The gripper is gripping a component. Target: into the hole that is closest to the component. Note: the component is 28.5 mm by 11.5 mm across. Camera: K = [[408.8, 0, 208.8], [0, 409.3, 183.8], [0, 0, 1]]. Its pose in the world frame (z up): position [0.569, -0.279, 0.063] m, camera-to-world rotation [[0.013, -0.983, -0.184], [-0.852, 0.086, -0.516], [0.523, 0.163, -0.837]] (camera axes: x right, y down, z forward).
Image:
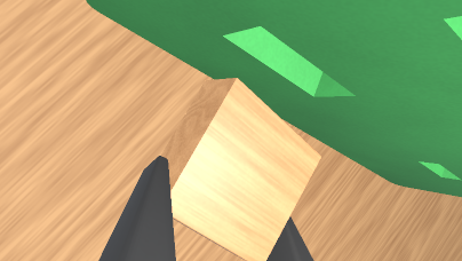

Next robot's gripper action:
Swing the component's rear end 9 degrees right and 6 degrees away from the camera, pivoting on its leading end. Shift the component 1.3 mm right and 1.7 mm toward the camera. Then push it straight in.
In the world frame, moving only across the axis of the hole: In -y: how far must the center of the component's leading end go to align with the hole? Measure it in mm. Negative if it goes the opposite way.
0.0
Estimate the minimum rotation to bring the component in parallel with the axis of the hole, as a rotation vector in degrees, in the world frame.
[0, 0, 11]
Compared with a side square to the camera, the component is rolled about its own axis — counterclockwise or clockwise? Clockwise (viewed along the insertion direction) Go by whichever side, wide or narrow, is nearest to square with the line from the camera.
Clockwise
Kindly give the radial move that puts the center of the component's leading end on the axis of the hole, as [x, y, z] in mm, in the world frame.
[0.0, 0.0, 2.1]
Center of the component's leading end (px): [265, 119]
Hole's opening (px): [291, 66]
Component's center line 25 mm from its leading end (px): [208, 220]
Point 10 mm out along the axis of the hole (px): [275, 110]
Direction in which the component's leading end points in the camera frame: [0.49, -0.86, 0.13]
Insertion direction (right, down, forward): [0.35, -0.94, 0.03]
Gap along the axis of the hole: 12.0 mm
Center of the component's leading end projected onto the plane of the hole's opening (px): [284, 67]
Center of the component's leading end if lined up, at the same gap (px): [271, 119]
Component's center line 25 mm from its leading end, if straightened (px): [225, 228]
